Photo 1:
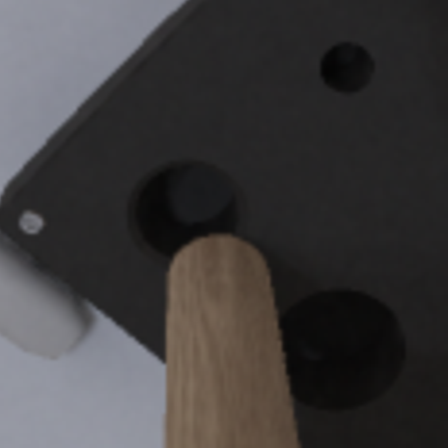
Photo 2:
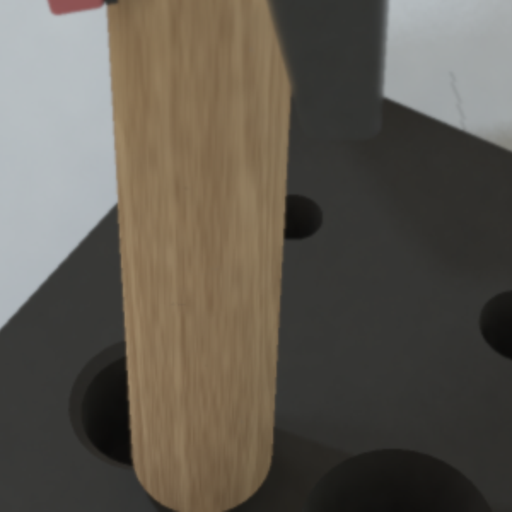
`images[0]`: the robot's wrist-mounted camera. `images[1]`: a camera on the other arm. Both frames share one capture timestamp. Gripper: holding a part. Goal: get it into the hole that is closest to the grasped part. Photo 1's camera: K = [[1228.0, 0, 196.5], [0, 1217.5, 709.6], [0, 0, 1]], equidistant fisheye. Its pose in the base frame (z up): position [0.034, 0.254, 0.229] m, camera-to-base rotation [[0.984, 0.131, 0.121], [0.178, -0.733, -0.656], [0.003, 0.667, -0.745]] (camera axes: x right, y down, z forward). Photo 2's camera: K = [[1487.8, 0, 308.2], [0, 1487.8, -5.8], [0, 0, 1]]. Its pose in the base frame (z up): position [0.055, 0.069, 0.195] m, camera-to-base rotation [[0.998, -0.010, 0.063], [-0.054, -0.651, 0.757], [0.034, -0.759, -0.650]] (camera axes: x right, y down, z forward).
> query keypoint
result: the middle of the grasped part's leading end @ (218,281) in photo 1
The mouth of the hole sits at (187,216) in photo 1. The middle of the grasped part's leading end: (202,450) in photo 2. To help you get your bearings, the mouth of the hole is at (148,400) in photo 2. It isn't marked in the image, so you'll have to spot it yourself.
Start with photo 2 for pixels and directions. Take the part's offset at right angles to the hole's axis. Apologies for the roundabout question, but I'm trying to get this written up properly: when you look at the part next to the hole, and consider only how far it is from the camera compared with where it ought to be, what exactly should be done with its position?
Move it farther from the camera

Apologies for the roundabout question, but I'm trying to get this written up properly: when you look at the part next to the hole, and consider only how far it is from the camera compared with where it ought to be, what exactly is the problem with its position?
It's too close to the camera

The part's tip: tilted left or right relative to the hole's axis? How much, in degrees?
0.6° left

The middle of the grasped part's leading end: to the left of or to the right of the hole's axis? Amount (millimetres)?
6.8 mm right

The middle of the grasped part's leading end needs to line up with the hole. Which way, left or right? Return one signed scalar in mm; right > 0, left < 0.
-6.8
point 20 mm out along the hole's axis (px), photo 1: (187,255)
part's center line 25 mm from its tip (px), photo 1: (223,340)
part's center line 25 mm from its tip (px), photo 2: (202,331)
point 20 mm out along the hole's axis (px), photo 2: (142,307)
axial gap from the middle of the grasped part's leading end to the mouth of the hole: 3.5 mm
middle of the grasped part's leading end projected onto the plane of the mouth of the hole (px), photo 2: (202,466)
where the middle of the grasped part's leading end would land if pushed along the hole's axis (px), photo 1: (218,274)

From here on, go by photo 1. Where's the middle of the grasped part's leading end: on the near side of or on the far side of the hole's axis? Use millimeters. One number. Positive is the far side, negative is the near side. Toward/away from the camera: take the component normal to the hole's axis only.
+11.3

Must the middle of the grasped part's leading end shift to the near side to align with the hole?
yes
